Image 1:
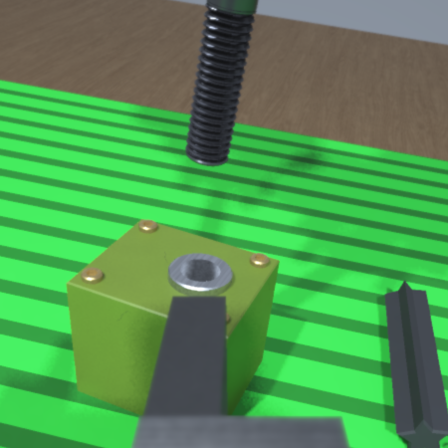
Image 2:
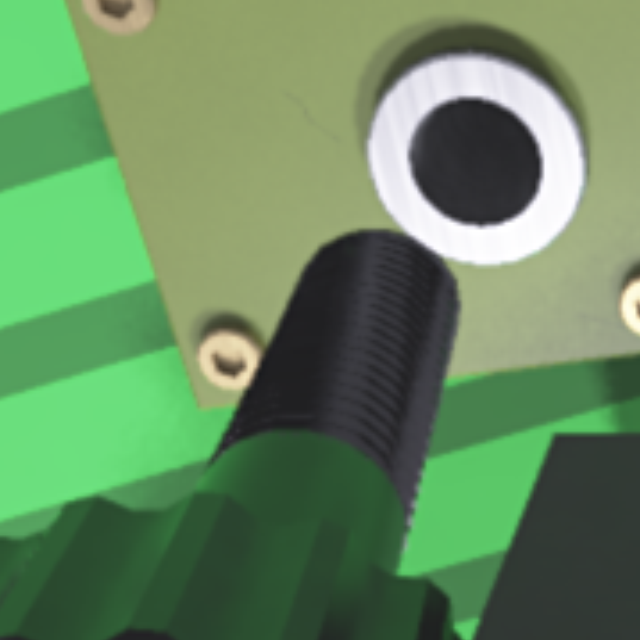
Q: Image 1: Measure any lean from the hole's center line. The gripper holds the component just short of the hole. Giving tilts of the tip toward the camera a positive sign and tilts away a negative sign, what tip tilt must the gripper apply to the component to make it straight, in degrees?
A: +2°

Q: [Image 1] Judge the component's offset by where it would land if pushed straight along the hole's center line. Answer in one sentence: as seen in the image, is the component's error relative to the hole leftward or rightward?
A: Its error is leftward.

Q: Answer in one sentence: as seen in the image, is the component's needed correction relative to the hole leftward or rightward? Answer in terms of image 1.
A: Its needed correction is rightward.

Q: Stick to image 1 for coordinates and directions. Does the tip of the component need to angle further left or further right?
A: Further right

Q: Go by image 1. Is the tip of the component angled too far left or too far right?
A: Too far left
